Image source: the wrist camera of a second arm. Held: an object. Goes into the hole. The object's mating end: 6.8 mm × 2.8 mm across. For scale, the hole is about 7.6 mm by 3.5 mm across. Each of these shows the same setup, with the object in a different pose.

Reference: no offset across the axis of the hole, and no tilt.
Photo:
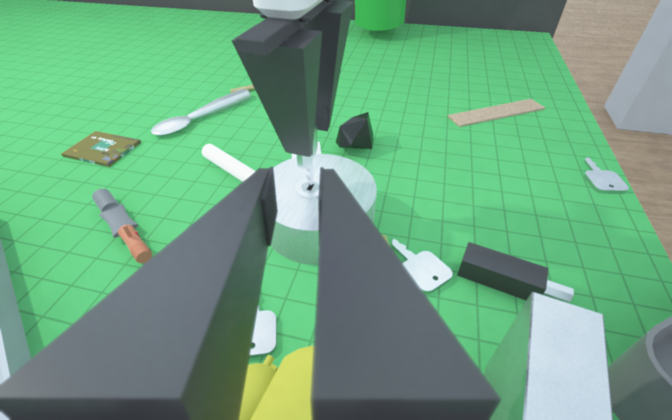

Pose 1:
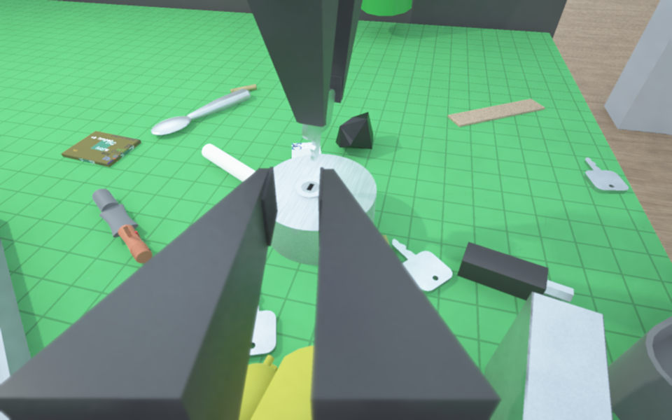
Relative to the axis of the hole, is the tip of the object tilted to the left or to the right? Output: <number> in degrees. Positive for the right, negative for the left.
-8
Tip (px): [313, 160]
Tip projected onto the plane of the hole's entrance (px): [315, 188]

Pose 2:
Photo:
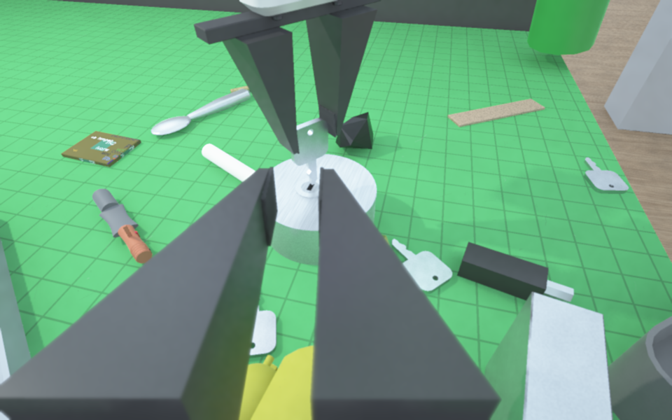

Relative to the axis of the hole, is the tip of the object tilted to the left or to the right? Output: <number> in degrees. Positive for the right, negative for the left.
0

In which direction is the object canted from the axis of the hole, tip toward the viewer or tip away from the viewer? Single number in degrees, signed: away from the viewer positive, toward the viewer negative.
0
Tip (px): [312, 183]
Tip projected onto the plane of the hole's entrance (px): [312, 186]
